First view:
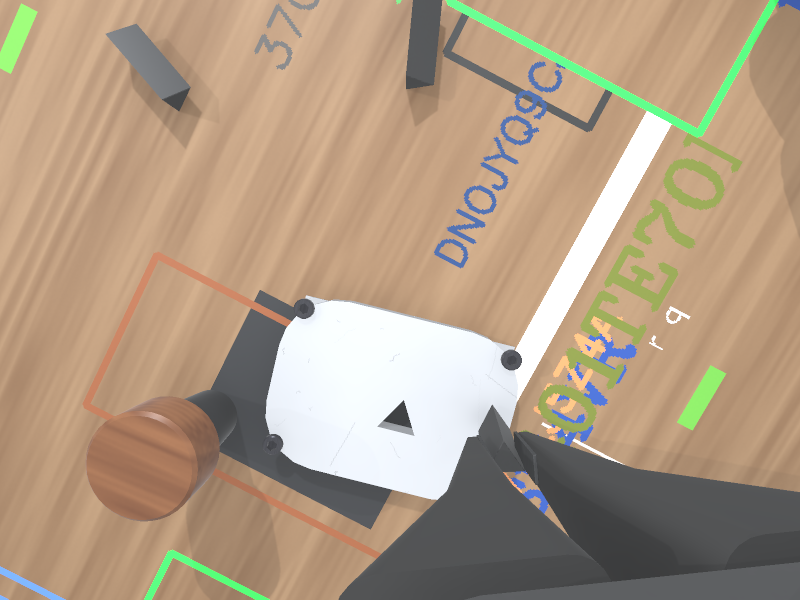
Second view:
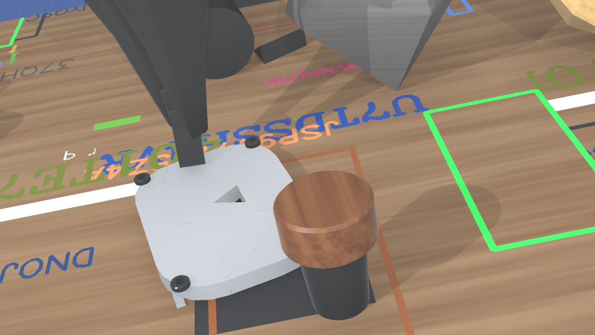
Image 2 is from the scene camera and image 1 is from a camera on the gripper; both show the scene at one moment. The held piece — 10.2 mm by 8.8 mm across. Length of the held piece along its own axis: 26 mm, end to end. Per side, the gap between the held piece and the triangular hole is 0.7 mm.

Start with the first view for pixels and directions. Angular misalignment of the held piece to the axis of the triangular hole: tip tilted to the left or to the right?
right
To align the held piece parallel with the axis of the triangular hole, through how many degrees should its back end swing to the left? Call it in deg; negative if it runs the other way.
-4.9
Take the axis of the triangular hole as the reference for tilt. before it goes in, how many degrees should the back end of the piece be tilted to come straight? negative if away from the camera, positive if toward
+2.4°
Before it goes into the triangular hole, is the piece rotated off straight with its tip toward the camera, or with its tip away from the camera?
It's rotated with its tip toward the camera.
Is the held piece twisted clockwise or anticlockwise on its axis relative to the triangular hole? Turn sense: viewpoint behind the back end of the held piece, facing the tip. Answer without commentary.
anticlockwise
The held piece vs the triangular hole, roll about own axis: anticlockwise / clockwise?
anticlockwise
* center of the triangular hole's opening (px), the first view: (398, 420)
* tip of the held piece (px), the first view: (493, 421)
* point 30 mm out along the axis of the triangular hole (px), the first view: (395, 461)
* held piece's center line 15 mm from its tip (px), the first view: (499, 442)
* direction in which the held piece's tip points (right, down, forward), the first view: [0.10, -0.13, 0.99]
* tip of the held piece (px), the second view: (192, 161)
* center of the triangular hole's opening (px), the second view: (232, 196)
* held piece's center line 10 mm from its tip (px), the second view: (188, 141)
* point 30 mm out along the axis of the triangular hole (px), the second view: (214, 128)
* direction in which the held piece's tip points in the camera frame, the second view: [0.07, 0.81, 0.58]
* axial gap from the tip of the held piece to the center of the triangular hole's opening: 1.4 mm
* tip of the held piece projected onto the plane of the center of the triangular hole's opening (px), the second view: (193, 164)
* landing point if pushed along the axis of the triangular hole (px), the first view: (492, 419)
